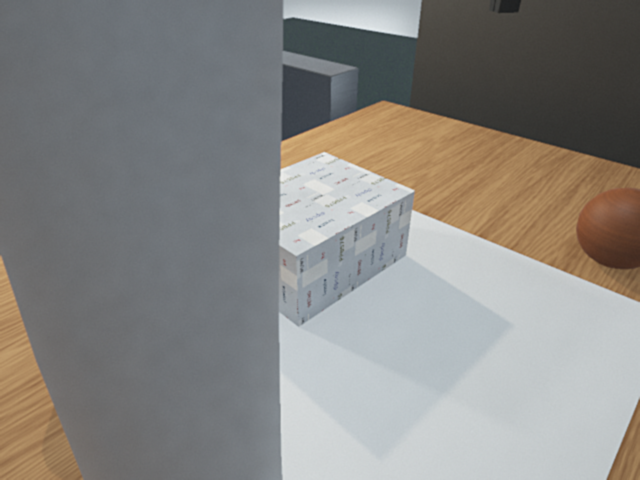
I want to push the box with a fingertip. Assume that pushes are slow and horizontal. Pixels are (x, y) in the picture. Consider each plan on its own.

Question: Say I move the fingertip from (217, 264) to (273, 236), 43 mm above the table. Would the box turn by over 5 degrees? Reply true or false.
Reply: false

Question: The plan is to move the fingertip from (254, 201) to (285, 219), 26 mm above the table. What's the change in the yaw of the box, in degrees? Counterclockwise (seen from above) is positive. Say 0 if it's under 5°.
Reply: 0

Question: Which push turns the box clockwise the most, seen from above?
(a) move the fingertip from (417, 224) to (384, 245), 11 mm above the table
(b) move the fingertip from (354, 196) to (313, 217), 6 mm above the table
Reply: (a)
